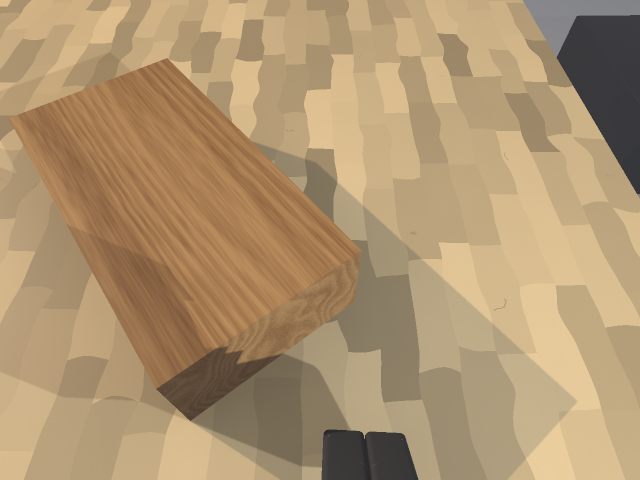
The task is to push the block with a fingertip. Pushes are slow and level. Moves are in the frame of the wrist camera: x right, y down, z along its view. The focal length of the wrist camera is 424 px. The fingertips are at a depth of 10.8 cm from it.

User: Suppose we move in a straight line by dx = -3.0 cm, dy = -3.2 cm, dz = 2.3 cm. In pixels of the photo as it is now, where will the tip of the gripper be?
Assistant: (257, 319)

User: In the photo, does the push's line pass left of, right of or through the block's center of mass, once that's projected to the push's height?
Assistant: Through it

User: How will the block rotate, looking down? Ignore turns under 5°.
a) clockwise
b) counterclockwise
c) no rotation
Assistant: c

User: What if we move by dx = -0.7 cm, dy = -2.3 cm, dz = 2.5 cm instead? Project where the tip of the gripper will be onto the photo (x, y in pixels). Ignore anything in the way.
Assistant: (331, 347)
